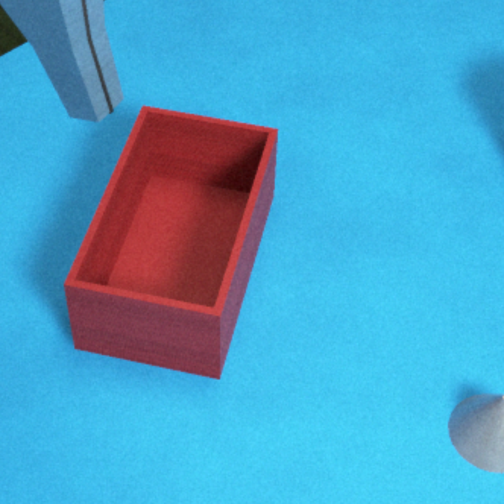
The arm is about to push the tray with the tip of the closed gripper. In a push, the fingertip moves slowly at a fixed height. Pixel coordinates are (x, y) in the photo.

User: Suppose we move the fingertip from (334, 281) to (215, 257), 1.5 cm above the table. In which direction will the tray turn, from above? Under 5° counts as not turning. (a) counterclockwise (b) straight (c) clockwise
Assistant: b
